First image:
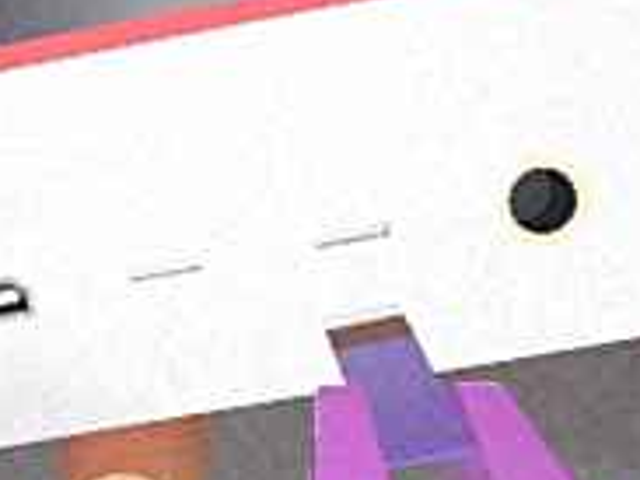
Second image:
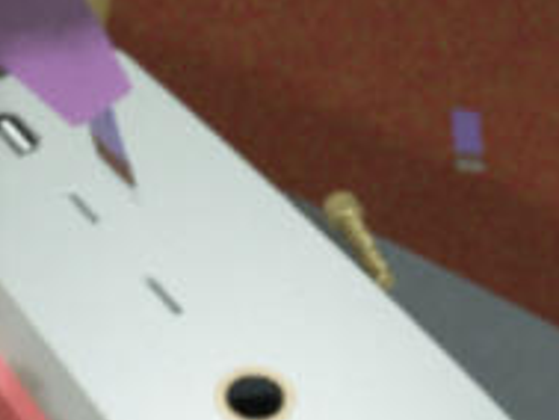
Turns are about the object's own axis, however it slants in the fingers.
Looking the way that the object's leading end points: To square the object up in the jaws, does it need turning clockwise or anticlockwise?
clockwise

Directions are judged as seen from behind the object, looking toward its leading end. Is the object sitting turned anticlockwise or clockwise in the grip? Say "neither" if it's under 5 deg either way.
anticlockwise
